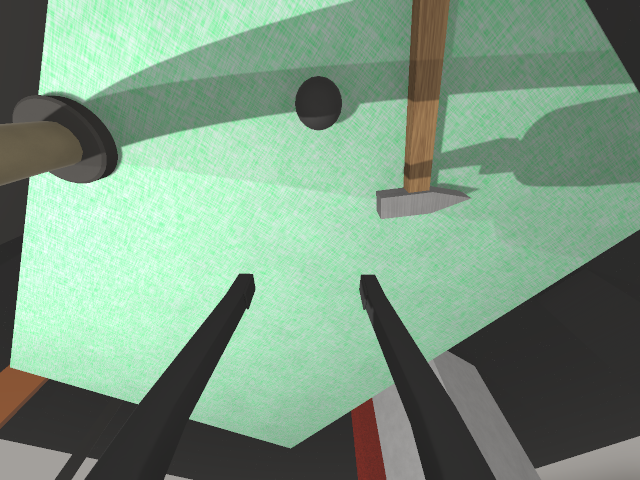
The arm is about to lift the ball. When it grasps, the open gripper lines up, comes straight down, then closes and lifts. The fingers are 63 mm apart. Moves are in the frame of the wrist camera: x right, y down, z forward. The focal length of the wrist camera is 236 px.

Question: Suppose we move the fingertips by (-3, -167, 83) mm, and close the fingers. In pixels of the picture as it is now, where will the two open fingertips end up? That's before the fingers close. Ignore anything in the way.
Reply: (275, 90) and (341, 90)

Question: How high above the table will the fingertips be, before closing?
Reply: 28 mm

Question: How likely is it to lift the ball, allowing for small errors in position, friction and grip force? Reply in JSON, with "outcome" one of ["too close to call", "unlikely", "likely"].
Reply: {"outcome": "too close to call"}
